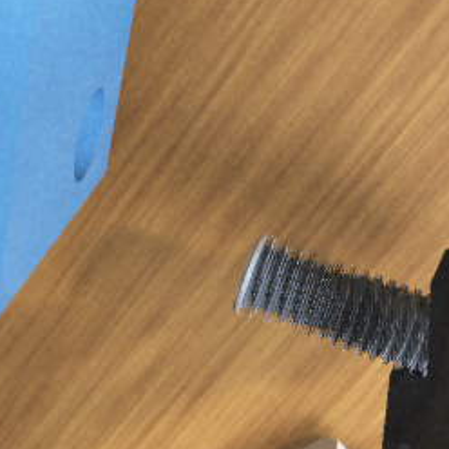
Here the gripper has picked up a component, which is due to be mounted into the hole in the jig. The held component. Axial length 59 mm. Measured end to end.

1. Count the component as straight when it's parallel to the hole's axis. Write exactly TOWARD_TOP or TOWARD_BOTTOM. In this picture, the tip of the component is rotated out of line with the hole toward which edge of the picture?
TOWARD_TOP

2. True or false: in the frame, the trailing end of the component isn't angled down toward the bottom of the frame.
False

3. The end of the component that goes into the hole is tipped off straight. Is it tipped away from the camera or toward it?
away
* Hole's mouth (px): [89, 135]
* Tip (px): [246, 271]
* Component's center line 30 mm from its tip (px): [401, 326]
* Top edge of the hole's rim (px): [102, 88]
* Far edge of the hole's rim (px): [98, 140]
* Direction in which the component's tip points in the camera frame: [-0.93, -0.34, -0.16]
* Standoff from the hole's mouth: 31.2 mm
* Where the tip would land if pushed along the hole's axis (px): [66, 228]
